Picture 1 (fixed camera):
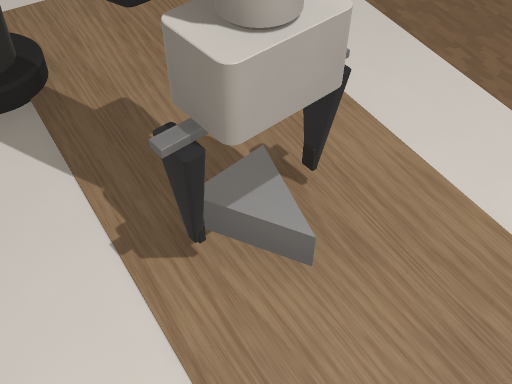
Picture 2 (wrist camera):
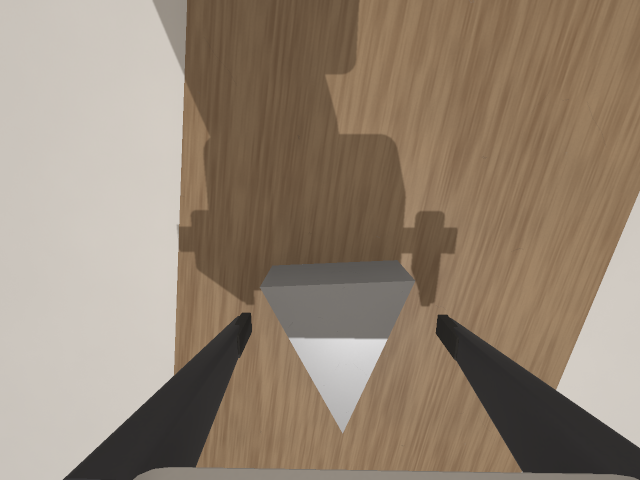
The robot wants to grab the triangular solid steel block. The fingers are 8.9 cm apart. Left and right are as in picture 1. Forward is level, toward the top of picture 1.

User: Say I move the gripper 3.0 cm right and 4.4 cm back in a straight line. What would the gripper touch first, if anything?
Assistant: Nothing
